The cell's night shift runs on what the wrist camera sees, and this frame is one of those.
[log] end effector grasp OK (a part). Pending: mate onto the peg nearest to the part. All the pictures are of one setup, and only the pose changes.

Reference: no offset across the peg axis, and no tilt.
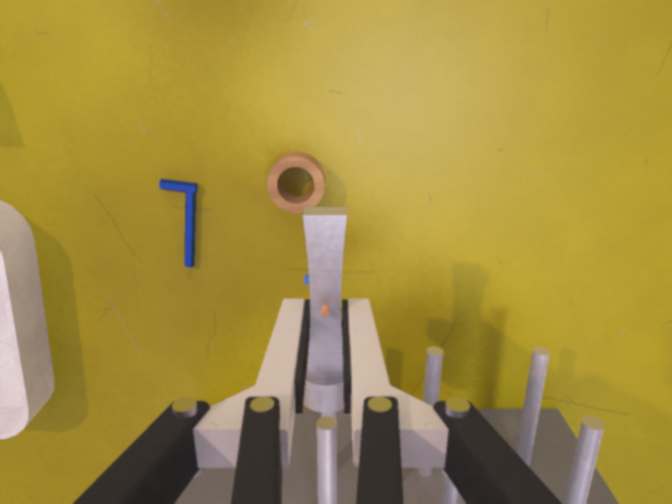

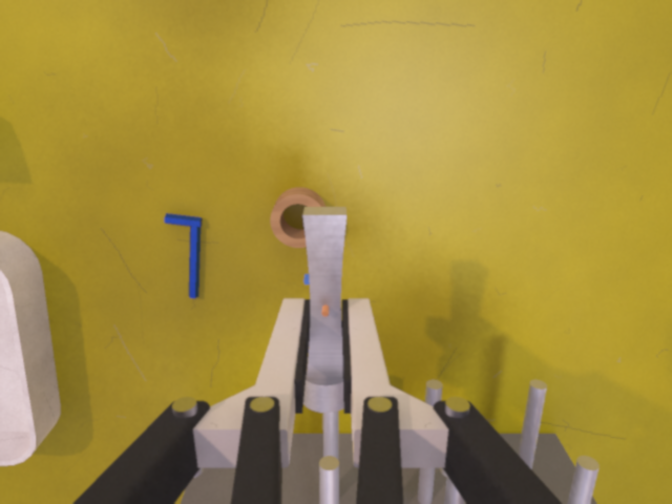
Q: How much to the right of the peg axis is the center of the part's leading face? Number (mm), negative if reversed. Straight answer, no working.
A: -1

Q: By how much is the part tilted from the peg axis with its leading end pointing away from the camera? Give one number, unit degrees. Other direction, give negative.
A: 0.0

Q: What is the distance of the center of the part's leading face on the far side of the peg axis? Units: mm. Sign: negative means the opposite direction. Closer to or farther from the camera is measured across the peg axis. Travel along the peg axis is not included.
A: 1
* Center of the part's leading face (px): (326, 396)
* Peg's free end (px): (329, 463)
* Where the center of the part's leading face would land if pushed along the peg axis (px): (327, 460)

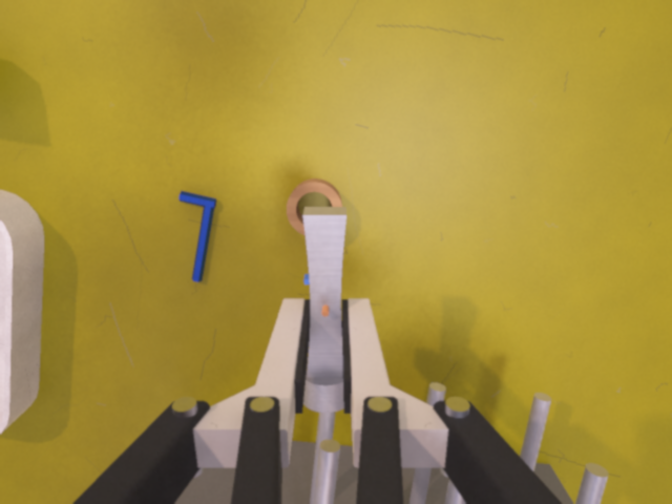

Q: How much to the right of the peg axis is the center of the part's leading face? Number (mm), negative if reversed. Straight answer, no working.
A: -3

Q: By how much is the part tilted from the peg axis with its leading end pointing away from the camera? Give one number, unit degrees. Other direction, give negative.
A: 6.0

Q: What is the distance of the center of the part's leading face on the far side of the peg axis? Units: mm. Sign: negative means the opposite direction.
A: 4
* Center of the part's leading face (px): (326, 396)
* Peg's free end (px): (330, 445)
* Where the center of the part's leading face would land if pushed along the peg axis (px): (322, 437)

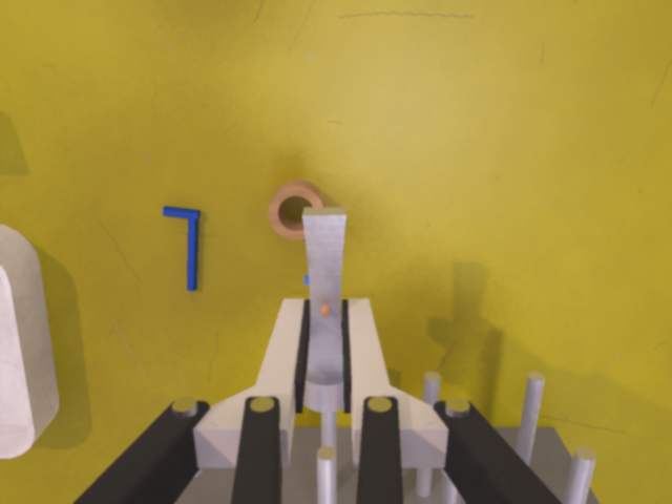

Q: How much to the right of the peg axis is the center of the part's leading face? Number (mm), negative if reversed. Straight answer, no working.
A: 0

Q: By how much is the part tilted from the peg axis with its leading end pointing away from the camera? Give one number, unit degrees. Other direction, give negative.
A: 0.0
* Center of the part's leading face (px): (326, 396)
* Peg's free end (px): (326, 453)
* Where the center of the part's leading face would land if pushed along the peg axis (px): (327, 453)

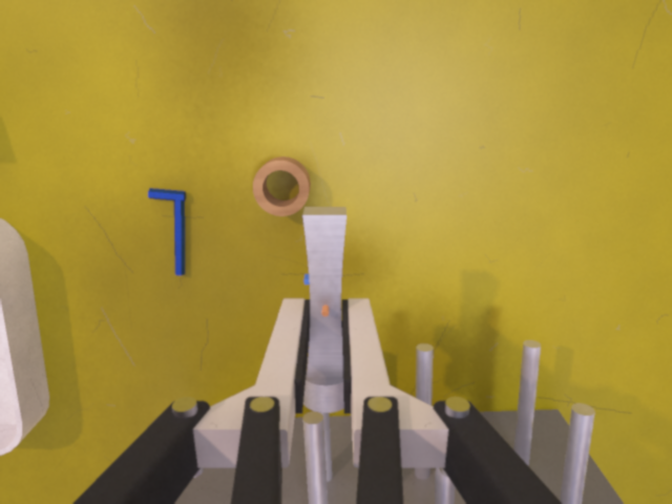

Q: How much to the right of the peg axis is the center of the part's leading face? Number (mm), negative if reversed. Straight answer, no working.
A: 4

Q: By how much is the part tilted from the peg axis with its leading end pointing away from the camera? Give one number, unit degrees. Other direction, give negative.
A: 3.1
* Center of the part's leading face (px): (326, 396)
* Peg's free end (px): (313, 417)
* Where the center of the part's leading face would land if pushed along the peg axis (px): (327, 417)
